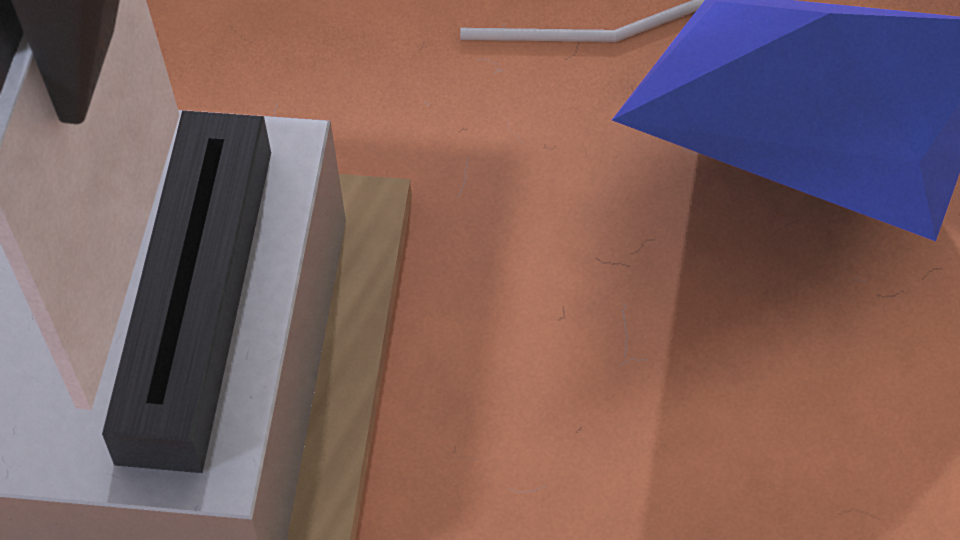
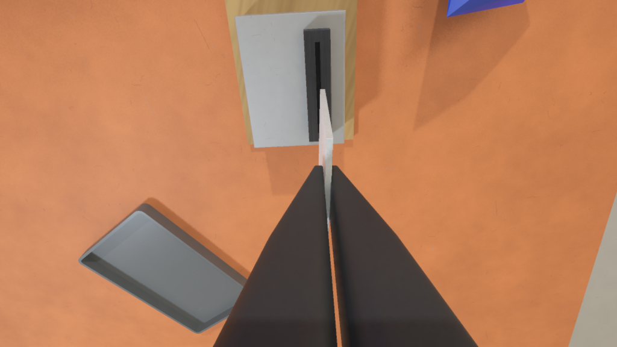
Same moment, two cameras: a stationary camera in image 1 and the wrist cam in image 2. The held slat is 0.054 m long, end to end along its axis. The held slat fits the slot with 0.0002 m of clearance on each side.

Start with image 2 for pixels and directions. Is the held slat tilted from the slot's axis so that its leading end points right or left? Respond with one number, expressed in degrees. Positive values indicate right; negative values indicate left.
1

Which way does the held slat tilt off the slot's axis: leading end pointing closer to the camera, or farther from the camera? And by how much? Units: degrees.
1° closer

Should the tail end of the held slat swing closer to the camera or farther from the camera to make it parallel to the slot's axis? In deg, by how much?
1° closer

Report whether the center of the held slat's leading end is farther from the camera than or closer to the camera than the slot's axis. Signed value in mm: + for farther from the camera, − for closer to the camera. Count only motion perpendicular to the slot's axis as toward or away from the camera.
17

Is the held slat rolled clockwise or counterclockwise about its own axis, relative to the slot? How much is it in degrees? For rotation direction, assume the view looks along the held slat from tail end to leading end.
3° clockwise

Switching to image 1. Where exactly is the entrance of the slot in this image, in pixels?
[186, 265]

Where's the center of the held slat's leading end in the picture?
[130, 255]

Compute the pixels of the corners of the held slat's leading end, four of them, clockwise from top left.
[165, 114], [179, 115], [91, 411], [76, 409]

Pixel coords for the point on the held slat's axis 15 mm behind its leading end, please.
[108, 195]

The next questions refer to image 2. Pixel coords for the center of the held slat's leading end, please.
[321, 138]

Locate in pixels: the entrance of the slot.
[318, 90]

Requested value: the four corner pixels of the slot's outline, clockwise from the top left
[314, 42], [319, 41], [322, 132], [317, 133]

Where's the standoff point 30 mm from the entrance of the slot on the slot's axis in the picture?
[321, 107]

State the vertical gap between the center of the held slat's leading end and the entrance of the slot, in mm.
27

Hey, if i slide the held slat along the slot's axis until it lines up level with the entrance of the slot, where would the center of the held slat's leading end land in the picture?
[319, 119]

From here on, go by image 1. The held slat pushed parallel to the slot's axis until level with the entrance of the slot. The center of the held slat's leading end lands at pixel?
[162, 356]
